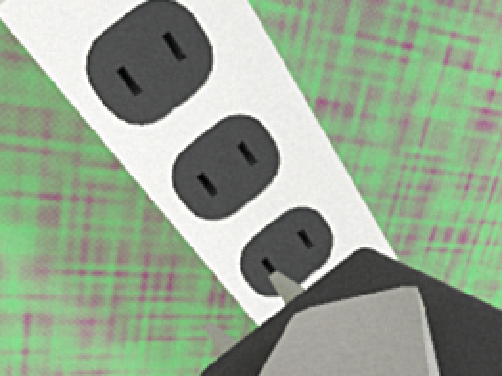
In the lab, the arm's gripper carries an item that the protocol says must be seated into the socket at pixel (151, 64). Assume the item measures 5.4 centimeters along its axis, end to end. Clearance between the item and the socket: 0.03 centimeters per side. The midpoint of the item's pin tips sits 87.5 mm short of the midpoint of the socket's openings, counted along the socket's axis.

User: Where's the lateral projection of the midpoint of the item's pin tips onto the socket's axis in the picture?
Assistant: [316, 218]

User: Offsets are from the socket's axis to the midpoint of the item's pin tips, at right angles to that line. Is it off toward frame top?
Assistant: No

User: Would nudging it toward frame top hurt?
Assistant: No

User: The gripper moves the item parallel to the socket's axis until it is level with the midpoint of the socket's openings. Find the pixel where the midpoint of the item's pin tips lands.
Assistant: [109, 130]

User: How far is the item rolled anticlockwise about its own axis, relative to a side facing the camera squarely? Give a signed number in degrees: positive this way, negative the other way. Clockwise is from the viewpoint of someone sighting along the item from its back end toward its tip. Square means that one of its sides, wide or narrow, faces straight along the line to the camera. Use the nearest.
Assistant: -20

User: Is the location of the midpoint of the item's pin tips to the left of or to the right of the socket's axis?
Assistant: left

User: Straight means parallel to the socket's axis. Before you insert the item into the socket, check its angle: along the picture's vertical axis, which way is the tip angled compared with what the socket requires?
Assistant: Down

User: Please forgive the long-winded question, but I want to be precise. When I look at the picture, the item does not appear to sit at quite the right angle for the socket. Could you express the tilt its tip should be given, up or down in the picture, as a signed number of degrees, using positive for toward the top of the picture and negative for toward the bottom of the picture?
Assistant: +7°

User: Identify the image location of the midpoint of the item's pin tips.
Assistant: [248, 313]

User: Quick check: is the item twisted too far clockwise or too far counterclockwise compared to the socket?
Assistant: clockwise

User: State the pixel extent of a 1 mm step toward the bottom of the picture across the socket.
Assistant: 4.7

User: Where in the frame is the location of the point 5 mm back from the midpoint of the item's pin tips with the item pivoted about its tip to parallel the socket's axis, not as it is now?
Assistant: [260, 329]

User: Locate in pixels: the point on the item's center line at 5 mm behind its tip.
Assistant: [264, 324]

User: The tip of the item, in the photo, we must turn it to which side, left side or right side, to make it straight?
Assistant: right
